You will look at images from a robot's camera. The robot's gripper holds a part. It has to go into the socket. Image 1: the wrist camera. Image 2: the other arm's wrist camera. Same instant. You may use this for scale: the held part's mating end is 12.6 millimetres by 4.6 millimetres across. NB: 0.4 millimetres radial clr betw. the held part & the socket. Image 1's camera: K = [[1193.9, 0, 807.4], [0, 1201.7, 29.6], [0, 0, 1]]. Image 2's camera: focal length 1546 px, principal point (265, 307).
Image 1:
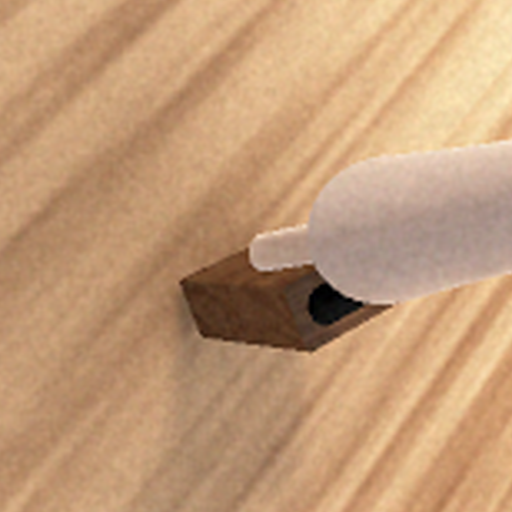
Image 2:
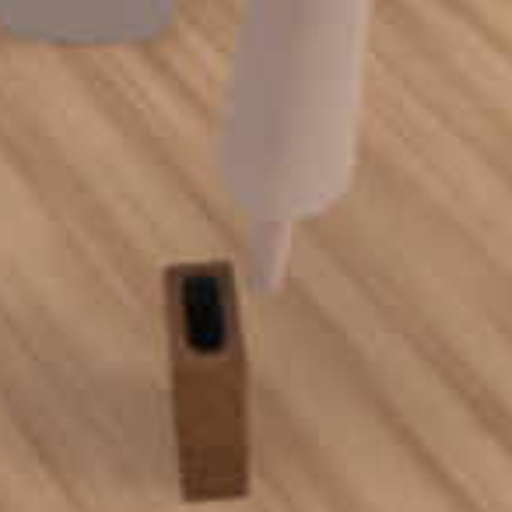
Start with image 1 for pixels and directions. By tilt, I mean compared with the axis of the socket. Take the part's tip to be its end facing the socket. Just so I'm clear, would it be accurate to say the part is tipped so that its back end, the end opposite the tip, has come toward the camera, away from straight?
No
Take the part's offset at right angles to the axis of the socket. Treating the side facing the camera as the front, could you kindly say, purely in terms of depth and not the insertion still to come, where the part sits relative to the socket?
In front of it
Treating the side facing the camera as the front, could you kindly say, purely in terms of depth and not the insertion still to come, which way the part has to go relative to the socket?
Toward the back
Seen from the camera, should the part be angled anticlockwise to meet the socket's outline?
Yes
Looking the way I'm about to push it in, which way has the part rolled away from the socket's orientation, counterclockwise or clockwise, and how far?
Clockwise, 18°.
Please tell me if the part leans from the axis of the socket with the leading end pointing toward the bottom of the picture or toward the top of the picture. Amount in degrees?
7 degrees down
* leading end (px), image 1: (295, 247)
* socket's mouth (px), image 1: (354, 289)
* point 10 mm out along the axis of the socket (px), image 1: (395, 291)
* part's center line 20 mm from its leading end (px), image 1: (385, 230)
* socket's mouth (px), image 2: (203, 313)
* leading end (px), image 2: (266, 260)
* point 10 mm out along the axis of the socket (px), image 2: (201, 262)
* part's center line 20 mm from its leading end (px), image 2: (282, 160)
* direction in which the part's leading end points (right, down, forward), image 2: [-0.09, 0.58, 0.81]
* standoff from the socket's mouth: 2.0 mm
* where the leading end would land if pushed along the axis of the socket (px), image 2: (266, 270)
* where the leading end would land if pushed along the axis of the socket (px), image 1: (287, 247)
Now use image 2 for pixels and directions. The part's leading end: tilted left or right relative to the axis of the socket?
left
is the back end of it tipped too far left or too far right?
right
